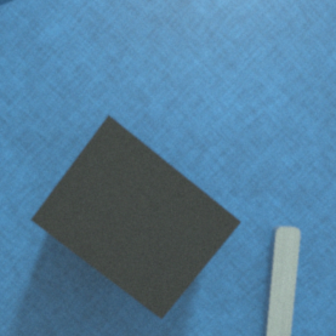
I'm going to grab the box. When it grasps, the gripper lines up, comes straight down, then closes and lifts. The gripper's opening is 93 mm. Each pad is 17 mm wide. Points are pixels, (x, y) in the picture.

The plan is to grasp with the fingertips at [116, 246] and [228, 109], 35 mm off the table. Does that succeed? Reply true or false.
false
